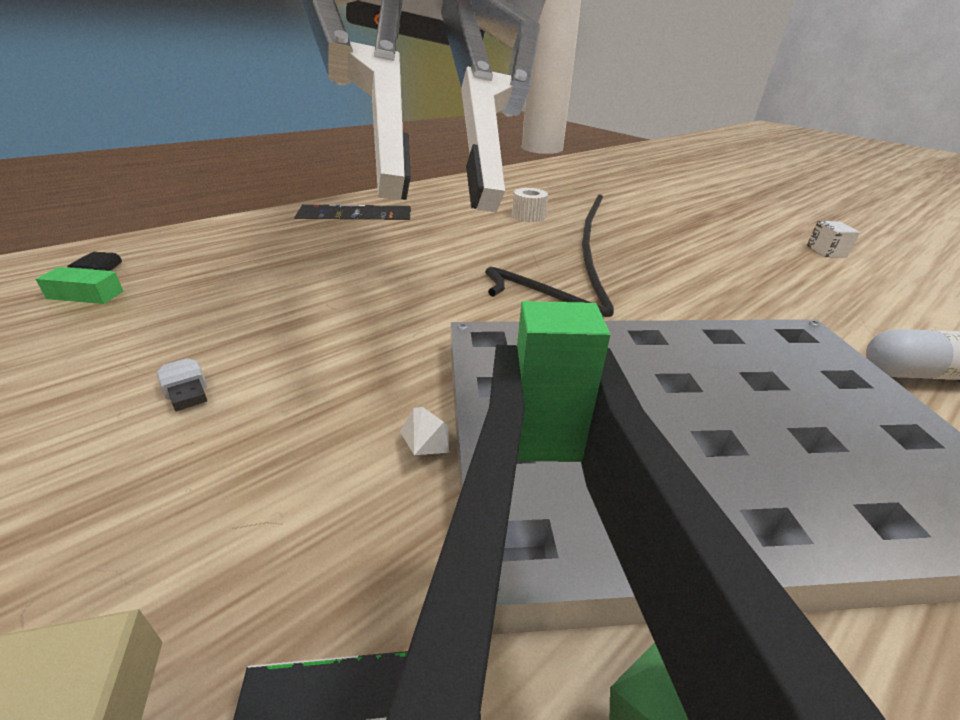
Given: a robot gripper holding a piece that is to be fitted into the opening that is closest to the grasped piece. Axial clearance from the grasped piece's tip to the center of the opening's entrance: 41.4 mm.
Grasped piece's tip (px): [543, 442]
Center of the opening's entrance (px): [526, 539]
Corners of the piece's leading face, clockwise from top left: [509, 424], [572, 425], [581, 462], [512, 461]
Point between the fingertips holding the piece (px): [546, 387]
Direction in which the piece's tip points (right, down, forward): [-0.04, 0.82, 0.57]
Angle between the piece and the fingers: 93 degrees
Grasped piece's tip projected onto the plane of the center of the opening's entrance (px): [526, 547]
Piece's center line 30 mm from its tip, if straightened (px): [562, 334]
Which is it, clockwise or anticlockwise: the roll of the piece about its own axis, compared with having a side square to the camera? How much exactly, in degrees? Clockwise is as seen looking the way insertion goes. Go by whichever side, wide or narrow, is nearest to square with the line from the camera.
Anticlockwise, 13 degrees
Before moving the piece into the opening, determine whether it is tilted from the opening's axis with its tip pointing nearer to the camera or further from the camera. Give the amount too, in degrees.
Nearer, 1 degree
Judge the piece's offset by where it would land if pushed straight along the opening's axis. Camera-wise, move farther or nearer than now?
Farther
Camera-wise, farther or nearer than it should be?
Nearer
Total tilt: 1 degree
